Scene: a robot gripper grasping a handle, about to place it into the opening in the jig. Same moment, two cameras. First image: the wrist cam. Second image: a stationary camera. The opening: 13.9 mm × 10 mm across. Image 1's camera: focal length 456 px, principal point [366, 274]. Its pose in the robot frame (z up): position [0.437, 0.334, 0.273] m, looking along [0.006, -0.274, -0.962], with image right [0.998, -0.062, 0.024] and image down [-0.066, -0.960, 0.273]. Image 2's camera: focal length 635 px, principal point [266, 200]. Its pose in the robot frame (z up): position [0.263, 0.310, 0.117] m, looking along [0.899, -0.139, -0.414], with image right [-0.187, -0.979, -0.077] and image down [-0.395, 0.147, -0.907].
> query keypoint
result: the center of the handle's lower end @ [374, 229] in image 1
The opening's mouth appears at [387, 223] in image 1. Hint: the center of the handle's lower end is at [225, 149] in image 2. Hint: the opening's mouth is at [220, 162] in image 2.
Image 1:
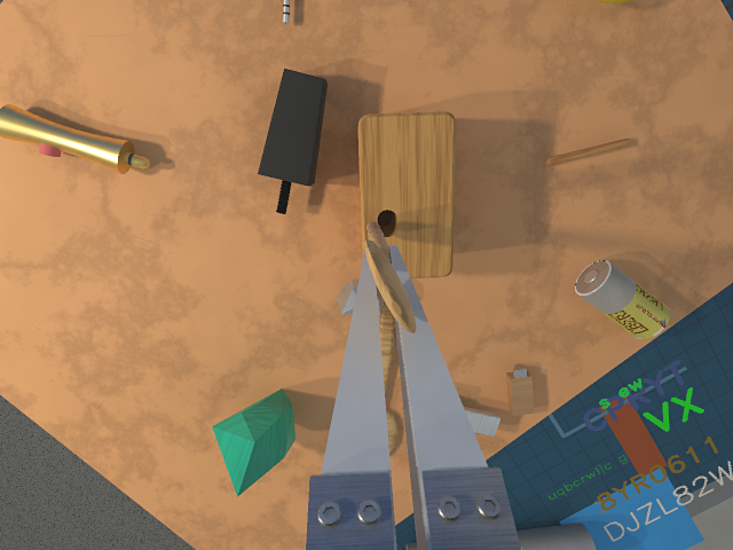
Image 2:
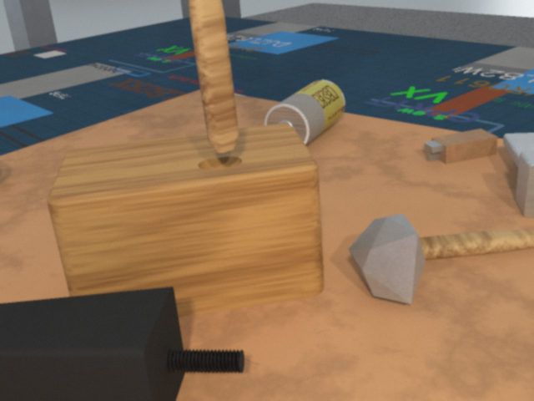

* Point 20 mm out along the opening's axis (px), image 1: [390, 230]
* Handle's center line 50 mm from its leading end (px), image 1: [380, 249]
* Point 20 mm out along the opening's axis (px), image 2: [212, 101]
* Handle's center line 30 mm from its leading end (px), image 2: [211, 49]
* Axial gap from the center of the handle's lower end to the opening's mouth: 6.6 mm
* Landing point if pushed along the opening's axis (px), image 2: [227, 169]
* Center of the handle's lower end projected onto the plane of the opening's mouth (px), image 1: [374, 227]
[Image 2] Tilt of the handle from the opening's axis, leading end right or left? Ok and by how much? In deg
Right, 1°
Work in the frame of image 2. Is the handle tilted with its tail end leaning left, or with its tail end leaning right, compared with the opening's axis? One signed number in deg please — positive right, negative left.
-1
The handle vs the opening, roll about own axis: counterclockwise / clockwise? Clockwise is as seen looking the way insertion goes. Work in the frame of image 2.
Counterclockwise
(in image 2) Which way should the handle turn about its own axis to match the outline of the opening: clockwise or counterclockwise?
Clockwise
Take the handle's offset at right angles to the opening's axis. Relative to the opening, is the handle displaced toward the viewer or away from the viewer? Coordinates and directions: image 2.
Toward the viewer
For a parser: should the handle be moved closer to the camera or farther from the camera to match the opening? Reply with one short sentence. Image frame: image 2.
It should be moved farther from the camera.
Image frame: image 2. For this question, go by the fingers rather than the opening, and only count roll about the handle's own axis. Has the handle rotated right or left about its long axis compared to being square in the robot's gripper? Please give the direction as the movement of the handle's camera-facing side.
Right
